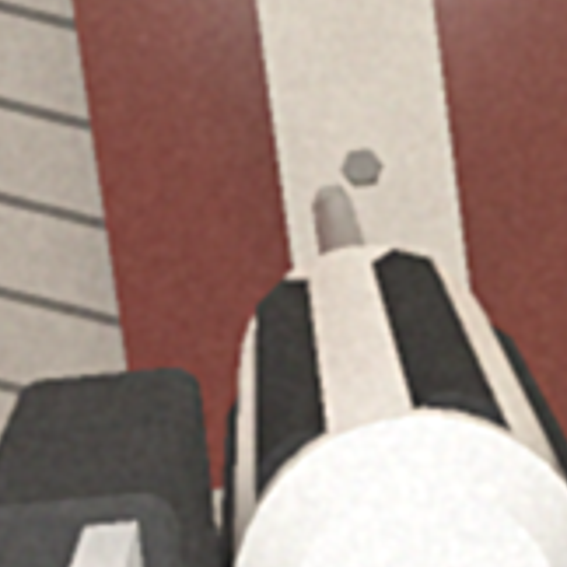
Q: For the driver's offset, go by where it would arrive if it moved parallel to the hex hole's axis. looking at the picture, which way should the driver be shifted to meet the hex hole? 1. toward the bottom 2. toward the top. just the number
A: 2
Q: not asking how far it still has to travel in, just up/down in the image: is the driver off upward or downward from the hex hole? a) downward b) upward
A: a
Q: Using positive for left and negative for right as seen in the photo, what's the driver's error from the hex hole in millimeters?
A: +3.6 mm
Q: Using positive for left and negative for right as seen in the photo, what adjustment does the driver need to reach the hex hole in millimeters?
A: -3.6 mm
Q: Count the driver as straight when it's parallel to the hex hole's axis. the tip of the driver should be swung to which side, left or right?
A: right
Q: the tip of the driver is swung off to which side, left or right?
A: left
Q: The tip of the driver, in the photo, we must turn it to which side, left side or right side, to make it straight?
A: right
